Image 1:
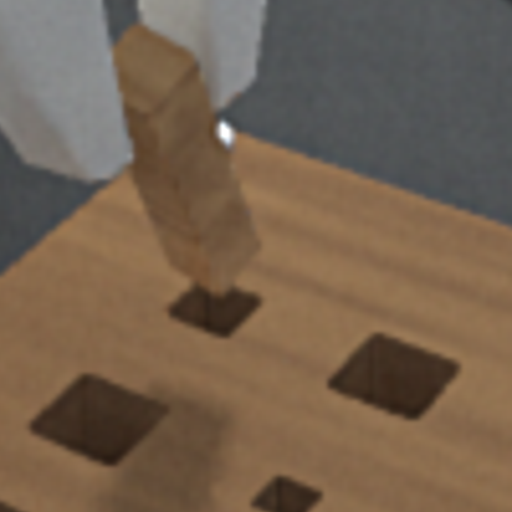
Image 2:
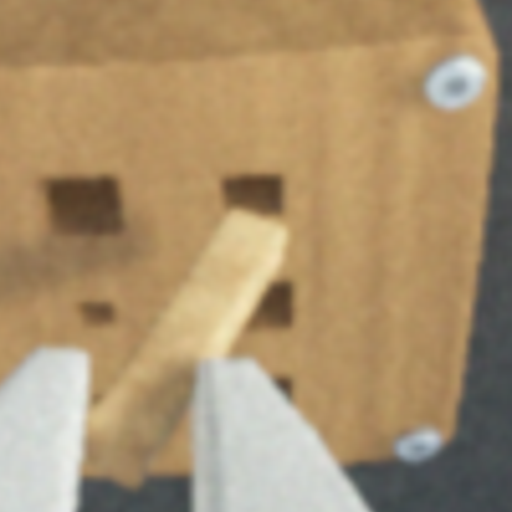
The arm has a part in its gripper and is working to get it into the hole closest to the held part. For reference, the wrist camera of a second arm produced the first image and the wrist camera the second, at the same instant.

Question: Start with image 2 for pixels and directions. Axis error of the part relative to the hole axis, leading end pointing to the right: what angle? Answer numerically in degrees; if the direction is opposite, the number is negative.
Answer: 26.6
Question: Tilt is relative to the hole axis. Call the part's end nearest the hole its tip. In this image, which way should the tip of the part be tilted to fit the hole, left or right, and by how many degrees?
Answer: Left, 26.6 degrees
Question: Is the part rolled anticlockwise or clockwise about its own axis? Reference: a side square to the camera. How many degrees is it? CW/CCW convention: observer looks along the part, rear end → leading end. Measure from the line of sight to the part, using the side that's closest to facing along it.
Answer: Unclear from this view: somewhere between 5.0 deg anticlockwise and 34.0 deg anticlockwise. I'd look again from closer, or from another side.
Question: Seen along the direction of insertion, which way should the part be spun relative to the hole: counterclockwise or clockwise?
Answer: It should be spun counterclockwise.
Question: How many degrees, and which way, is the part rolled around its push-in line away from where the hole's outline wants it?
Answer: 8.2° clockwise.
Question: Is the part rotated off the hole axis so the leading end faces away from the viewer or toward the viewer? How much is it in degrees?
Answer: toward, 3.2 deg
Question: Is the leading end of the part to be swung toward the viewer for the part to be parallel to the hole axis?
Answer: no
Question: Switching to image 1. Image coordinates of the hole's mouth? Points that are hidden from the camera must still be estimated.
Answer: (214, 306)
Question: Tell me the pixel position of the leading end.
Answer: (214, 253)
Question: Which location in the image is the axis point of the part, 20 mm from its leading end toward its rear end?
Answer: (175, 152)
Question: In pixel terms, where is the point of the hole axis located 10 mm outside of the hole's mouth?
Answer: (215, 227)
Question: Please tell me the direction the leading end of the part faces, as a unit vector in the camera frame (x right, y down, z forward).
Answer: [0.14, 0.61, 0.78]
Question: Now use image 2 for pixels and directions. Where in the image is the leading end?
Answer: (254, 235)
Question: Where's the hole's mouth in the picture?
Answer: (252, 198)
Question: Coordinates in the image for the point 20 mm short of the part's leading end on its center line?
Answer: (175, 360)
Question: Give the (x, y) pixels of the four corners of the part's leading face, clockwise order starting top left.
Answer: (228, 206), (286, 227), (279, 264), (223, 243)
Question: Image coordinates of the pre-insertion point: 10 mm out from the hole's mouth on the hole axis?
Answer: (255, 255)
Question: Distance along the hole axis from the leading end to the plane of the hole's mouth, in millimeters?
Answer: 6.7 mm
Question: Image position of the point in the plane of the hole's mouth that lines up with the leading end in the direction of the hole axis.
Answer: (252, 198)
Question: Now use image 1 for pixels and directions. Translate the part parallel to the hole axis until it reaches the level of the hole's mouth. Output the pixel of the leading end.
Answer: (214, 306)
